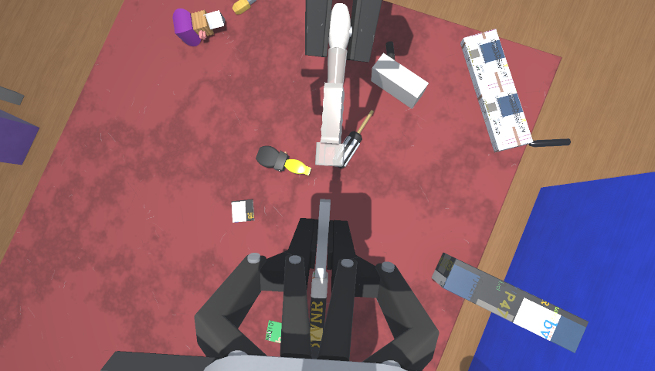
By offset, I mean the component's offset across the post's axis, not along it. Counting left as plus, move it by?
1.1 mm

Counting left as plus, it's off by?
-1.1 mm
